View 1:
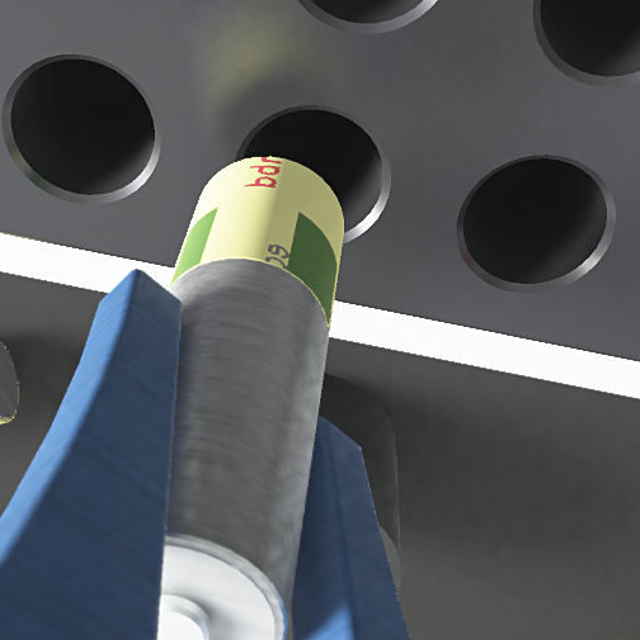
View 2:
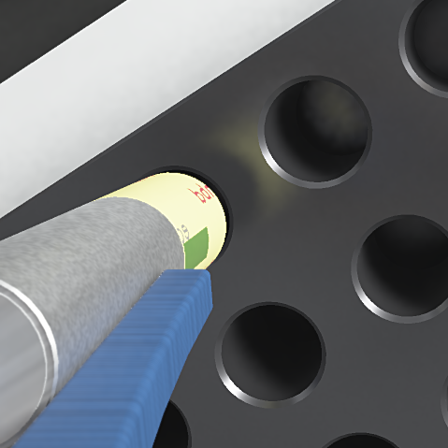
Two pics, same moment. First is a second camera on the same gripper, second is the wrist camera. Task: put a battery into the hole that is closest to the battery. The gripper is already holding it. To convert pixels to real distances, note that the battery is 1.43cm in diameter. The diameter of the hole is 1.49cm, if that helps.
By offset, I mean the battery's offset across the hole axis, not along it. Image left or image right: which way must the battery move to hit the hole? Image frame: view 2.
Image left
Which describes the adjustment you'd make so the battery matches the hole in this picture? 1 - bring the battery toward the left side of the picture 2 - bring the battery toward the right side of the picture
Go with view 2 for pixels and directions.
1
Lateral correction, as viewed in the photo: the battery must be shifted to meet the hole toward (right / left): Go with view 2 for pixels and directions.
Left
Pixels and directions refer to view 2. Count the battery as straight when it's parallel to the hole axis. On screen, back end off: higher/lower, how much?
Higher, 2.9°
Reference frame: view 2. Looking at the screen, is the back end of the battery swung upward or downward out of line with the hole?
upward
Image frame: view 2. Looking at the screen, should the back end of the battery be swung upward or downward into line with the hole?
downward
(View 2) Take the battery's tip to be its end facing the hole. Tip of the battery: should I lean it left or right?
Right.
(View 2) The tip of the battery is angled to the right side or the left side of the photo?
It is angled to the left side.
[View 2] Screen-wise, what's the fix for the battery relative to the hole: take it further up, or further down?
Take it further down on the screen.
